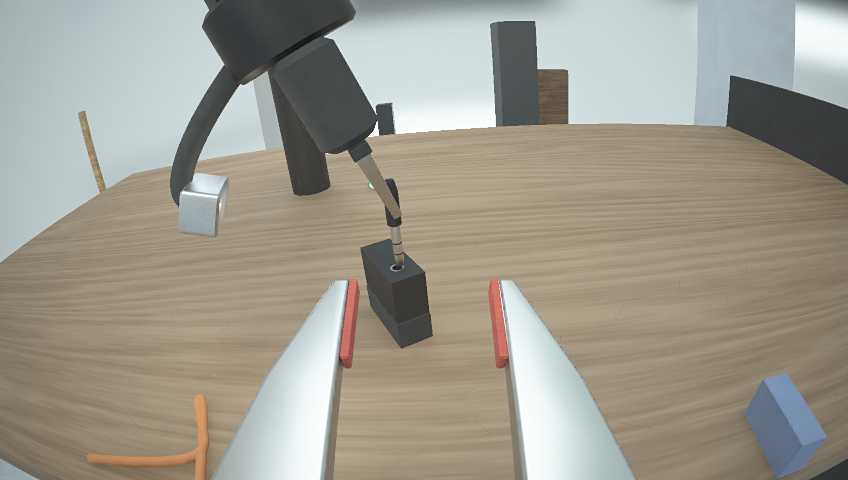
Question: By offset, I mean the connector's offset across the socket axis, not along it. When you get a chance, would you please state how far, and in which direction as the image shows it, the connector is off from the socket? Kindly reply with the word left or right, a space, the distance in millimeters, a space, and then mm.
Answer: right 2 mm
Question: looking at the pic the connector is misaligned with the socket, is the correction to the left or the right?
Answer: to the left
